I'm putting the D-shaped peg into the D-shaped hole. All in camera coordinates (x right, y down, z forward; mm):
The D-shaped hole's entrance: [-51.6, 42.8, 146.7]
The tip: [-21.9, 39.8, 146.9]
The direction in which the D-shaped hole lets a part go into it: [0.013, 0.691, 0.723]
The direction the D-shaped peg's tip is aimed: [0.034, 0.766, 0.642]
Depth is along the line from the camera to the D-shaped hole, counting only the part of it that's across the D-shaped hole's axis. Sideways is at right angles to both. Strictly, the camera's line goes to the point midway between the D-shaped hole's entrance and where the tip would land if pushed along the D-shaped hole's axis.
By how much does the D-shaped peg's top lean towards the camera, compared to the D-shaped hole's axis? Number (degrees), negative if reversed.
-6.2

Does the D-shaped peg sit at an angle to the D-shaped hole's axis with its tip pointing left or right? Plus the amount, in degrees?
1.9 degrees left

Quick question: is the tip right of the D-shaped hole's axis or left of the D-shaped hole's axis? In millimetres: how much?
27.3 mm right
